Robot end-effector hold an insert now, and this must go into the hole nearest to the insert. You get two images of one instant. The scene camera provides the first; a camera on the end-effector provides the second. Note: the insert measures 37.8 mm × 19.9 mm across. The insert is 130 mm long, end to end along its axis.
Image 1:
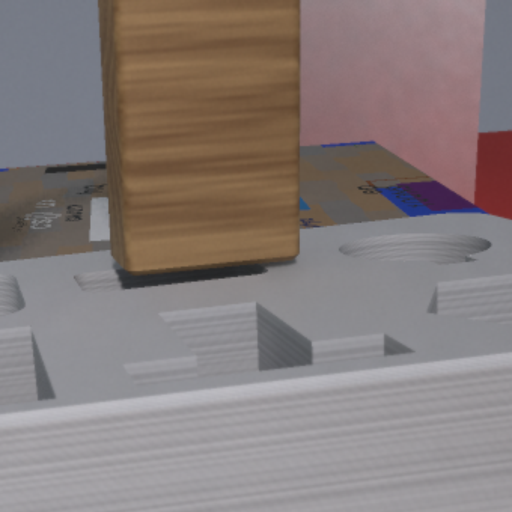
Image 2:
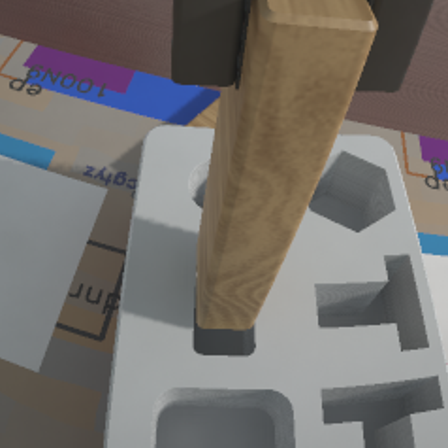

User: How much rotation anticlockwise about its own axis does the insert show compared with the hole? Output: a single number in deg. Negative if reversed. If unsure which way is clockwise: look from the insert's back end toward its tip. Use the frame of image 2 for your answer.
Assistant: 2
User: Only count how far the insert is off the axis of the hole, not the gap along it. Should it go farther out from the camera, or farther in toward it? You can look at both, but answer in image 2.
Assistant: Farther in toward the camera, 7.7 mm.
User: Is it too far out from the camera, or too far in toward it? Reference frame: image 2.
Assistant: Too far out from the camera, 7.7 mm.
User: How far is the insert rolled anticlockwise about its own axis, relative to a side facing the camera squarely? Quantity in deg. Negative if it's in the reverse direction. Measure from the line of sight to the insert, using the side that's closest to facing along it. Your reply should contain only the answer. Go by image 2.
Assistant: 15
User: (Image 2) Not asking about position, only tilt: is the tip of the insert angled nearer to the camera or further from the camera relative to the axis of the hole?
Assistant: Nearer
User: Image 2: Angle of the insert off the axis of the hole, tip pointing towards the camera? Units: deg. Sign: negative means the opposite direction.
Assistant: 2
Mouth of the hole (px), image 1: [168, 273]
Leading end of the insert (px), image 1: [203, 259]
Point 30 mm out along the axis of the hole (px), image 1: [159, 133]
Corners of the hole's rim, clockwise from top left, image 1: [71, 274], [243, 255], [272, 272], [84, 294]
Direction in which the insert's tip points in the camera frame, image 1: [0.07, 0.95, 0.31]
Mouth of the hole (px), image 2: [224, 305]
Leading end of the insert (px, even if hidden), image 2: [223, 283]
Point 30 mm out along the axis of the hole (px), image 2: [232, 271]
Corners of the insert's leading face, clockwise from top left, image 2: [199, 242], [244, 244], [249, 327], [200, 326]
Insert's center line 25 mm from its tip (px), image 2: [232, 252]
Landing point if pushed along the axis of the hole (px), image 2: [223, 286]
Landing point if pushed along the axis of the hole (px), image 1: [203, 269]
